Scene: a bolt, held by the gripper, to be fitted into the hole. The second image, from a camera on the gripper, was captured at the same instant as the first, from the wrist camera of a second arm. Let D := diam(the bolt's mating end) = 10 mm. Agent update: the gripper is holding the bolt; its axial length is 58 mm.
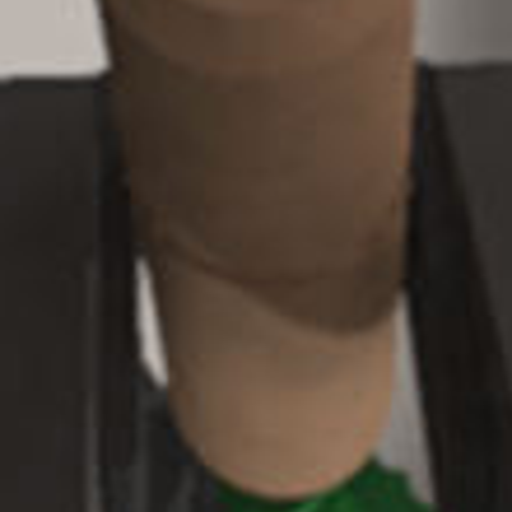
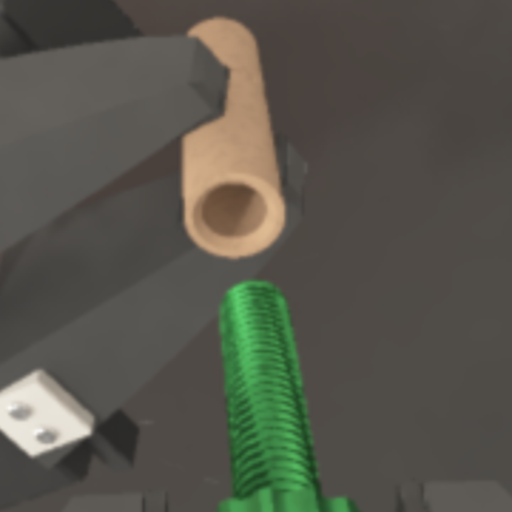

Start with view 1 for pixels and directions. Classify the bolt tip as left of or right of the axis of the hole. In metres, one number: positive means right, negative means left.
-0.0012

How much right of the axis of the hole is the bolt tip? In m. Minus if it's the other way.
-0.0012

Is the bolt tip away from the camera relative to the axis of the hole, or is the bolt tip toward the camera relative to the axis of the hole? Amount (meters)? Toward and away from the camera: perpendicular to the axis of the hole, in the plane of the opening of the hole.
0.0010 m away

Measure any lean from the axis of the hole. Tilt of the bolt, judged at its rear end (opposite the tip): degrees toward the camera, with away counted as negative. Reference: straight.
-4°
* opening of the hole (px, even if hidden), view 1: (279, 365)
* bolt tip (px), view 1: (269, 453)
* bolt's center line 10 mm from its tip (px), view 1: (284, 482)
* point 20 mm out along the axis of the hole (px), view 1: (285, 456)
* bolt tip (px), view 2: (254, 308)
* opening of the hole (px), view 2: (234, 215)
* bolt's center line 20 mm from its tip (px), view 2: (264, 396)
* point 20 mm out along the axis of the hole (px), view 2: (242, 295)
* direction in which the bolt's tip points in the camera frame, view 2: [0.03, -0.30, 0.95]
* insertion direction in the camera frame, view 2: [0.02, -0.41, 0.91]
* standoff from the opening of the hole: 0.0226 m
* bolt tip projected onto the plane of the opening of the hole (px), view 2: (244, 217)
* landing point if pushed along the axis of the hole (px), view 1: (261, 349)
